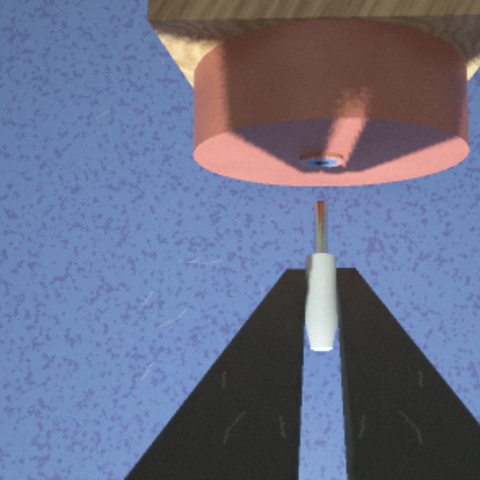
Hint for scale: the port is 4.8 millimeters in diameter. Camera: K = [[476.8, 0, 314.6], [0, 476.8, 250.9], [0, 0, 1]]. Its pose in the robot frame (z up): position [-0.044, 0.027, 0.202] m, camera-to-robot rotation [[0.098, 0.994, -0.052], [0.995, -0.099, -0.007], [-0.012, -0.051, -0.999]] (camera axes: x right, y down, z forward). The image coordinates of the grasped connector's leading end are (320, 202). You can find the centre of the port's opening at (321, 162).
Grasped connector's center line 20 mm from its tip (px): (321, 264)
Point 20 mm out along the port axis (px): (322, 226)
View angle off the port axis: 77°
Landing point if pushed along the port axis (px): (320, 161)

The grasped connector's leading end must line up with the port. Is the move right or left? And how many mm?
0.5 mm right

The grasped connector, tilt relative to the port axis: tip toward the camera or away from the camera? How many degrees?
16° away

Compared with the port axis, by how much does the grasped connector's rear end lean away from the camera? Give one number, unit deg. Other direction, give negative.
-16

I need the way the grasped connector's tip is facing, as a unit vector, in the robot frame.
[-0.96, 0.09, -0.27]

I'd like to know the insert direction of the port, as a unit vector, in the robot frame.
[-1.00, 0.09, 0.00]

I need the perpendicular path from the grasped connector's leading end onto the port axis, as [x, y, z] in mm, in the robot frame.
[0.0, 0.5, -2.0]

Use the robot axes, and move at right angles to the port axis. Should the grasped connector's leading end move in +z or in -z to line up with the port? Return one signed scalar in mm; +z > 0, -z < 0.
-2.0
